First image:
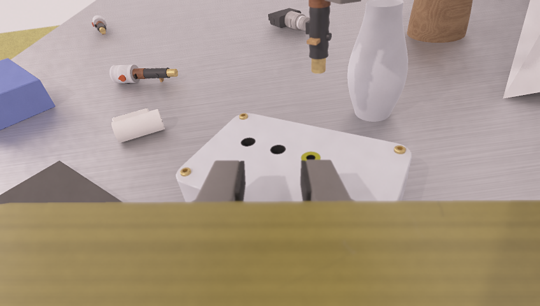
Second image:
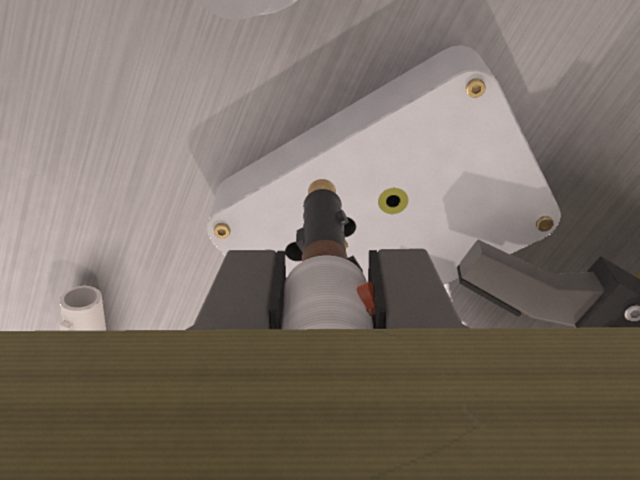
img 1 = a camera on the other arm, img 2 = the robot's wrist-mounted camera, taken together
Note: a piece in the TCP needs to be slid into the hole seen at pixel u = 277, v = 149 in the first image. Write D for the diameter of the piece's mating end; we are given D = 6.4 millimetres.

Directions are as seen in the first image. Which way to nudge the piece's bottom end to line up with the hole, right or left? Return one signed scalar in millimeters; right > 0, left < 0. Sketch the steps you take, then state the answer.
Leading end at [318, 70], hole at [277, 149]
Gap along the axis ≈ 28.0 mm
Pushed straight in, it lands at [318, 122]
Its miss has a component of 42.3 px right
Scale that way ≈ 2.08 px/mm
Offset = 42.3 / 2.08 = 20.3 mm
=> -20.3
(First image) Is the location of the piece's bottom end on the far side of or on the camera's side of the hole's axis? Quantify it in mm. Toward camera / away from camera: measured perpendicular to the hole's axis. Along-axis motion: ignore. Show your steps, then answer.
The first image: leading end at [318, 70], hole at [277, 149]
The second image: leading end at [321, 190], hole at [343, 227]
Let g be the gap along the axis, d the offset away from the first image's camera, and s the offset to the right in the first image
s ≈ 20.4 mm
In the first image it looks 33.2 mm out along the axis: 0.79 g + 0.61 d - 0.05 s = 33.2
In the second image it looks -8.6 mm out along the axis: 0.54 g - 0.49 d - 0.69 s = -8.6
Solving: g = 28.1 mm, d = 19.8 mm
=> Far side, 19.8 mm
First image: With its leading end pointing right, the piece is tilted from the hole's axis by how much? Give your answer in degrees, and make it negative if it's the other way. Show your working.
Leading end at [318, 70]
20 mm back along its center line: [319, 25]
If it were straight, that would be at [317, 25]
The difference has a component of 1.3 px right
At about 2.46 px/mm, that's 1.3 / 2.46 = 0.5 mm
Its rear end leans asin(0.5 / 20) = 1° that way, so its leading end points left
=> -1
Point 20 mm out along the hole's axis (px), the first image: [273, 112]
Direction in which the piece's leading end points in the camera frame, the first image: [0.08, 0.78, 0.63]
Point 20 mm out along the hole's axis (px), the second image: [346, 267]
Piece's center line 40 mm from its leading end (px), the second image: [326, 298]
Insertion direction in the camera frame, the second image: [0.00, -0.56, 0.83]
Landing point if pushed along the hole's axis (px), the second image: [321, 139]
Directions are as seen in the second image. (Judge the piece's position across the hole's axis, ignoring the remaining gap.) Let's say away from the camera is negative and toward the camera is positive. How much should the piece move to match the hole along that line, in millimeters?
-28.0 mm
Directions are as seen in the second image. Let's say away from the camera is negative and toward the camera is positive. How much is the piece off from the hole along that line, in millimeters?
+28.0 mm
